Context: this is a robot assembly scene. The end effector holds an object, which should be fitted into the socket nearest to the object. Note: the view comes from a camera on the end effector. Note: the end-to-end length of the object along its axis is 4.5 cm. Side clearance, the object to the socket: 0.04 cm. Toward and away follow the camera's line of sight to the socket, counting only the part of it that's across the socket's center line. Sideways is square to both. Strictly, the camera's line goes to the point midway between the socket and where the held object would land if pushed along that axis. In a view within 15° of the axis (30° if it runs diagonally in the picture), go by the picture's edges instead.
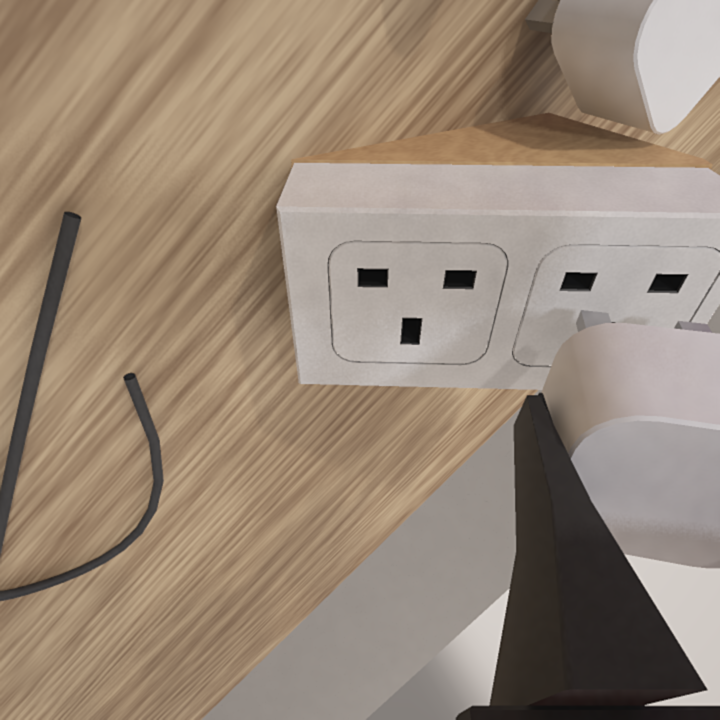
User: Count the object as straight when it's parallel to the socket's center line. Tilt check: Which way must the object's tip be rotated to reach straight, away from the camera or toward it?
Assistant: The tip must be rotated 6° toward the camera.
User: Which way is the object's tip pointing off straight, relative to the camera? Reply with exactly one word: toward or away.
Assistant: away
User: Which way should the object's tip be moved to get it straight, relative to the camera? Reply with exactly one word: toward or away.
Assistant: toward
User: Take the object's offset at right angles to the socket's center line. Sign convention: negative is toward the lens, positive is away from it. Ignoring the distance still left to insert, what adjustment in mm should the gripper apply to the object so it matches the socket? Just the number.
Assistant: -5.9
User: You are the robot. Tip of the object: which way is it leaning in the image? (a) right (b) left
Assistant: a
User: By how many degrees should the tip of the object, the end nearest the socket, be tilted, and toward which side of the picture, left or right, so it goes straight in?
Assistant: 7° to the left
